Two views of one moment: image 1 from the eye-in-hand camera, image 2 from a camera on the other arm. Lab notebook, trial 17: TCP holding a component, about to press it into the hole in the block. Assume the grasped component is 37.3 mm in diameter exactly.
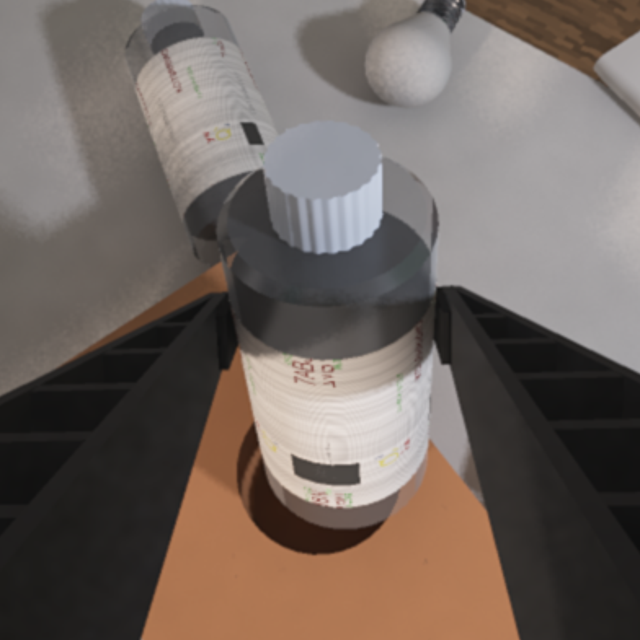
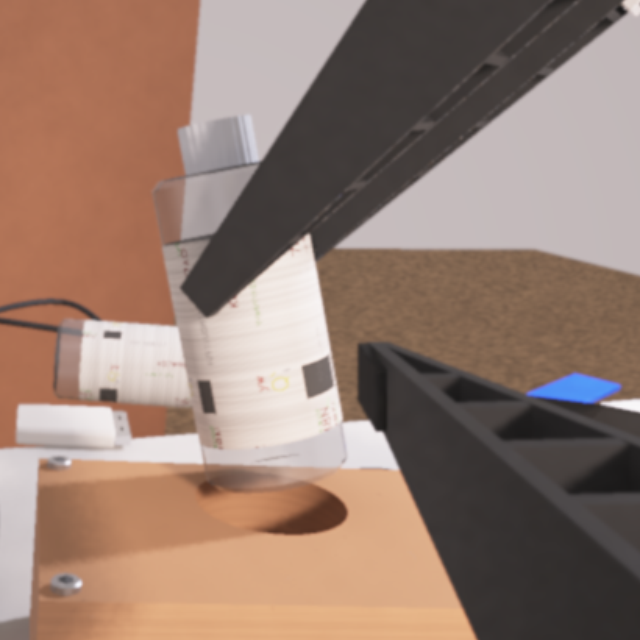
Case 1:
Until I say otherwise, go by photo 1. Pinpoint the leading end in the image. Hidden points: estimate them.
[345, 457]
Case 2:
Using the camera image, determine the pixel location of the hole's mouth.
[319, 468]
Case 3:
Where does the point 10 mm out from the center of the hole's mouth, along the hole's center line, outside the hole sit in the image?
[316, 459]
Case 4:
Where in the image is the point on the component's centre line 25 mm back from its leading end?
[341, 396]
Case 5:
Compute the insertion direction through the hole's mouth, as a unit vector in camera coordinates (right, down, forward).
[0.04, 0.43, 0.90]
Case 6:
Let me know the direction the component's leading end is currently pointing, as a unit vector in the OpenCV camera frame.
[0.06, 0.67, 0.74]
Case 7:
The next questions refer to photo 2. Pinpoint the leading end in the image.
[277, 473]
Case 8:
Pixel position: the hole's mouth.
[270, 501]
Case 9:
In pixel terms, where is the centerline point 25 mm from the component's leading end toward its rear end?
[260, 379]
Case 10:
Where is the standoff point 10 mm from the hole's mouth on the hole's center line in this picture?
[274, 465]
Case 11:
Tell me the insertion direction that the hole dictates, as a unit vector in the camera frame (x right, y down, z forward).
[-0.08, 0.97, 0.22]
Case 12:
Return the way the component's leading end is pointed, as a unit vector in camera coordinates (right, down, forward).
[0.19, 0.98, 0.09]
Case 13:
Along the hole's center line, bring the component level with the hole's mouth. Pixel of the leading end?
[275, 492]
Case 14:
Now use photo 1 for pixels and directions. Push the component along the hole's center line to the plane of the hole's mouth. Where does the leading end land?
[346, 462]
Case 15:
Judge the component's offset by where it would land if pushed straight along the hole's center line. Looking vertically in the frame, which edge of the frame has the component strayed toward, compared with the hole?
The top edge
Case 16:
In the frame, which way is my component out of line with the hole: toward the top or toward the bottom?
top
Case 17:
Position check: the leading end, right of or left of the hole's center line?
right
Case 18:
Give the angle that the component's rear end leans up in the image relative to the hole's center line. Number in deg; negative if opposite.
17
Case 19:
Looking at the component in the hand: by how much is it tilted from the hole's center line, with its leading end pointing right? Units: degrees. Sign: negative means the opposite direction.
1
